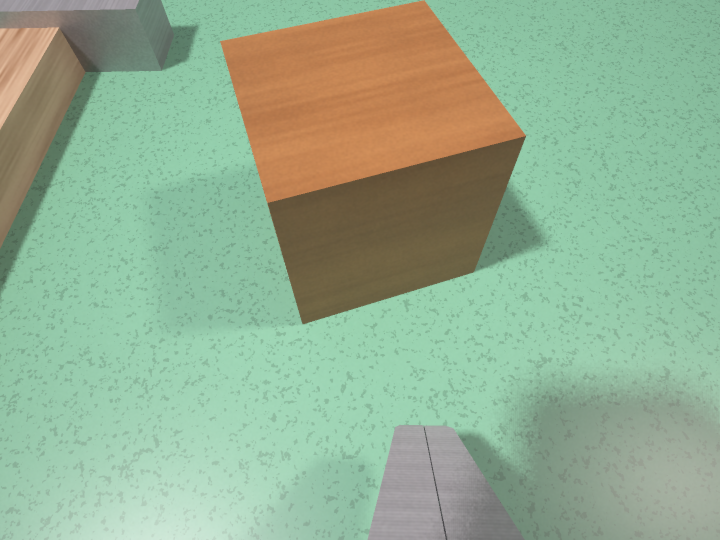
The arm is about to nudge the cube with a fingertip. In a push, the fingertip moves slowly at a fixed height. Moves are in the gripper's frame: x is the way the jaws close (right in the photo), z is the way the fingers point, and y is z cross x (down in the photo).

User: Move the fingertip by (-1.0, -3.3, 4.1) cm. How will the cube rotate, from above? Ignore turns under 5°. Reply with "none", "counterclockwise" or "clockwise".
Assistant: none

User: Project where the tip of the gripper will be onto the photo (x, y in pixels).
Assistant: (373, 211)

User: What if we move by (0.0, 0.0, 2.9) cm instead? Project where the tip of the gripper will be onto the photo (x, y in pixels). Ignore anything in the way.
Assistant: (410, 354)

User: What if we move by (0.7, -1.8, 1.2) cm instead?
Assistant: (458, 316)

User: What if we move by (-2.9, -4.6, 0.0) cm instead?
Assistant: (249, 183)

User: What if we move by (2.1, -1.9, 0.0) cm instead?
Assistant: (552, 346)

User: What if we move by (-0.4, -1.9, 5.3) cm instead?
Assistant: (392, 251)

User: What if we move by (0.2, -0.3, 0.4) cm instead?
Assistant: (434, 404)

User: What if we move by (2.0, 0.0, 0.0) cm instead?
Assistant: (529, 435)
